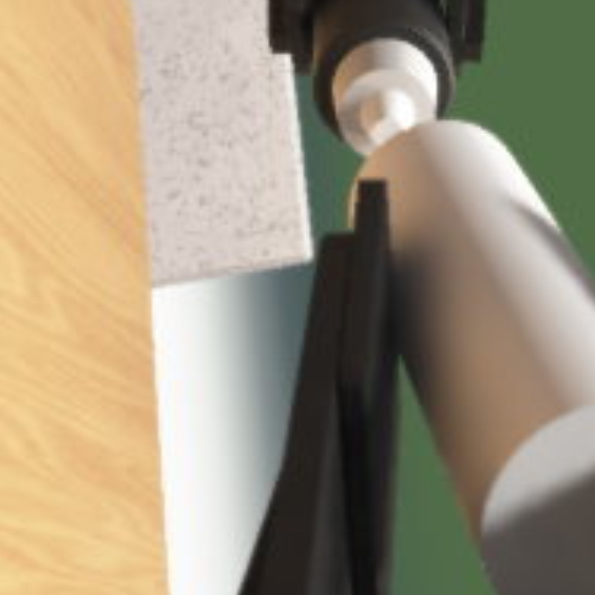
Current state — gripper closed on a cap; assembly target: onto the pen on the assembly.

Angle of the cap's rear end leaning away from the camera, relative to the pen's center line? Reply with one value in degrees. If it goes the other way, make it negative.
-1
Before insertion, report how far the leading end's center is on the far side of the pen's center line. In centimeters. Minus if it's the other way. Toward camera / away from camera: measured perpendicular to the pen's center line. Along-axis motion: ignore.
-0.4
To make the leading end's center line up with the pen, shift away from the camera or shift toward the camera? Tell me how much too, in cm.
0.4 cm away
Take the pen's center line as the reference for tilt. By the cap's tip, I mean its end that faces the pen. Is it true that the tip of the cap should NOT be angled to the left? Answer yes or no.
yes
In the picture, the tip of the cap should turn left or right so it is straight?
right
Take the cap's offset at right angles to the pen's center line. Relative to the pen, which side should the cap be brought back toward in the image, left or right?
Left
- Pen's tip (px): [388, 133]
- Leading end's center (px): [435, 202]
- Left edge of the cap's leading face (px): [348, 220]
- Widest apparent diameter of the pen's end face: 33 px
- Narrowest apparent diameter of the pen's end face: 31 px
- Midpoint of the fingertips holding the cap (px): [517, 290]
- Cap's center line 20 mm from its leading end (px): [487, 302]
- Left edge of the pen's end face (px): [371, 135]
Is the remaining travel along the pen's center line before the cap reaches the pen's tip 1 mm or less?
No
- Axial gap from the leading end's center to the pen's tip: 2.5 cm
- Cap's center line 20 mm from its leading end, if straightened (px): [449, 313]
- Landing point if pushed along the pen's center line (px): [421, 97]
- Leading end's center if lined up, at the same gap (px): [396, 243]
